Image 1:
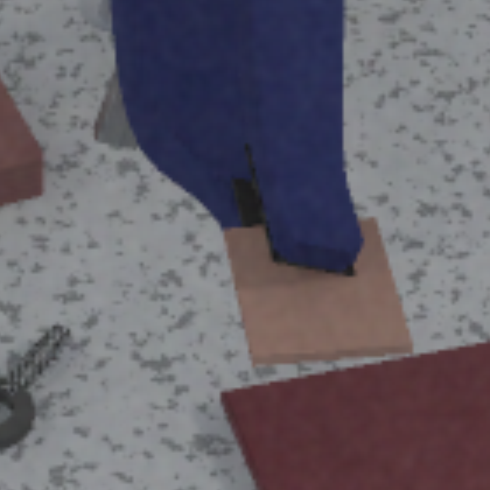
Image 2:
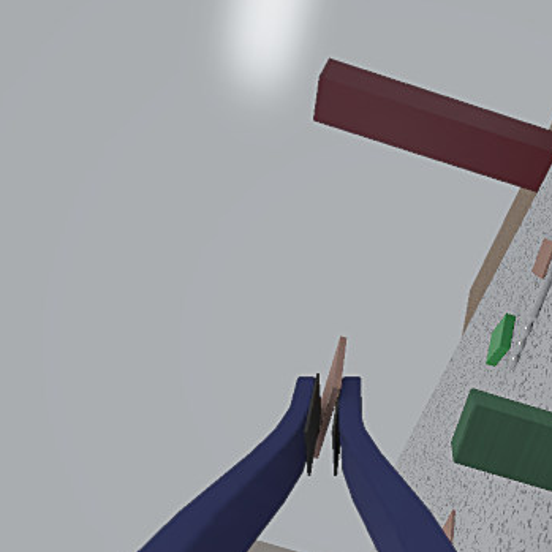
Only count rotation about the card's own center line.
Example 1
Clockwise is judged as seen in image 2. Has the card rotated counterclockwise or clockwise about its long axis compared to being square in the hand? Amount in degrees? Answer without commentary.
17.8° clockwise

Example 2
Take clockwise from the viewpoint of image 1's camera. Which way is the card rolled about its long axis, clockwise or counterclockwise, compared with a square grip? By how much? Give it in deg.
17.8° counterclockwise

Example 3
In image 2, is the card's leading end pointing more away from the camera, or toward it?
Away

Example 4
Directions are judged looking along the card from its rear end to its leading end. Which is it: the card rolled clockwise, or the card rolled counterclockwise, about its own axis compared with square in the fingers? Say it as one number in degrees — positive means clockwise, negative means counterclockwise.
17.8
